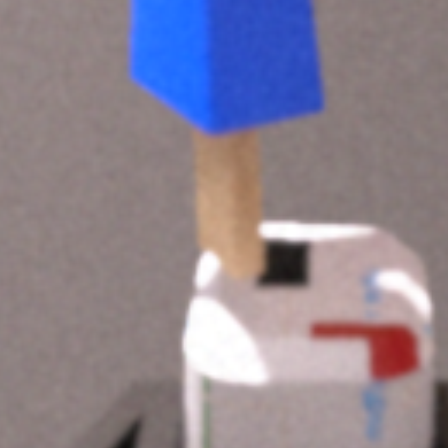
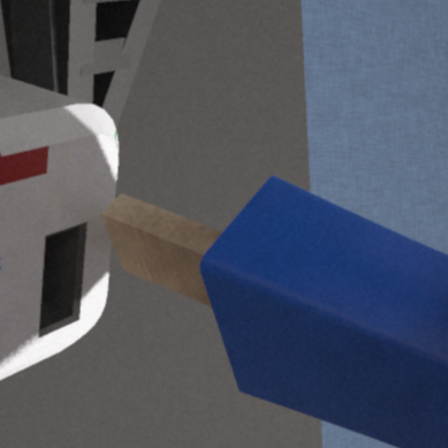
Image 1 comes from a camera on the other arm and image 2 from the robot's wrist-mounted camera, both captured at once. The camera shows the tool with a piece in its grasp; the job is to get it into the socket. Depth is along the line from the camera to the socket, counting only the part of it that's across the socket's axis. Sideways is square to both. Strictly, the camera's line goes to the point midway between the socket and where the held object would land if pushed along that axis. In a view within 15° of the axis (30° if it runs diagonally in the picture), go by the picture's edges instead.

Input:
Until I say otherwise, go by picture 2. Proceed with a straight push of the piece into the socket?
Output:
No. Swing the piece's back end 3° closer to the camera, pivoting on its tip. Turn it 30° clockwise, as seen from its back end. Move the piece 5.8 mm down in the image and 1.8 mm closer to the camera. Then slide it straight in.
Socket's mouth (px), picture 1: (284, 260)
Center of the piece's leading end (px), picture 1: (230, 259)
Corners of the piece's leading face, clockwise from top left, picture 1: (198, 246), (226, 239), (264, 272), (235, 280)
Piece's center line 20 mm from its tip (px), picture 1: (221, 41)
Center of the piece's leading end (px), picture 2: (121, 231)
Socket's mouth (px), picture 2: (63, 279)
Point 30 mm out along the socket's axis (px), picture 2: (341, 399)
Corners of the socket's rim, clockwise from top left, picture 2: (49, 239), (83, 227), (76, 317), (42, 332)
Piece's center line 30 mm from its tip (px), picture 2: (404, 345)
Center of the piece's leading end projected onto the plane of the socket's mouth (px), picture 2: (104, 225)
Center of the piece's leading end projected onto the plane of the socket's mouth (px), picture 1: (231, 281)

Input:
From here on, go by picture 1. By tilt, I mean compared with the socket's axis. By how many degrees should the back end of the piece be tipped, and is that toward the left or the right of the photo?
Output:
2°, toward the right.
